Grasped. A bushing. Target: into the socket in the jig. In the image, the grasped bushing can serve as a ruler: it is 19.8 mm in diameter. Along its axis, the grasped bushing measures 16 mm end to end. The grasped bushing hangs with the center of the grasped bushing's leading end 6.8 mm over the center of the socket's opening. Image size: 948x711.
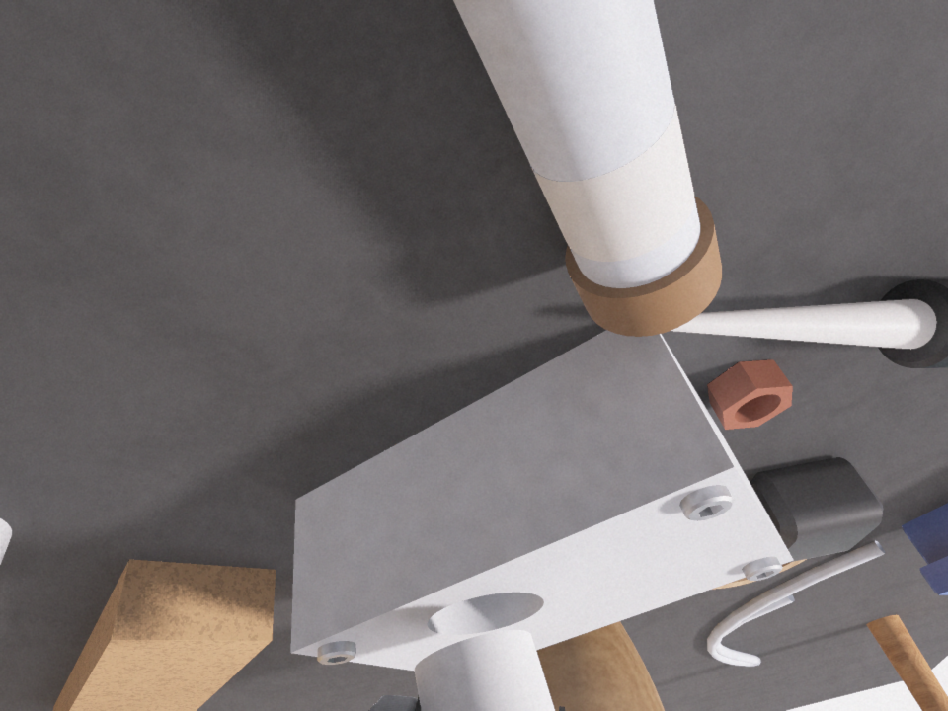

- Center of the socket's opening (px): [486, 614]
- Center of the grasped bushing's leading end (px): [473, 653]
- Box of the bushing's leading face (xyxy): [414, 630, 531, 675]
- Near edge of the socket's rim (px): [483, 595]
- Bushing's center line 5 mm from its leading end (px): [482, 687]
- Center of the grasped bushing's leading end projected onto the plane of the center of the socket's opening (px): [466, 610]
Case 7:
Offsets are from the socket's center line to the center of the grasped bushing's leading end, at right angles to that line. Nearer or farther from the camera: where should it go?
farther
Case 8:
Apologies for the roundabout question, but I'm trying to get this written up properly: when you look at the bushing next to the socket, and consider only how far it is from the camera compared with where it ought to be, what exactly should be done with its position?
Move it farther from the camera
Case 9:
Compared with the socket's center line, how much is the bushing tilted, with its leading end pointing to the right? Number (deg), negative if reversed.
-5
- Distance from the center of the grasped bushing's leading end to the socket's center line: 6 mm
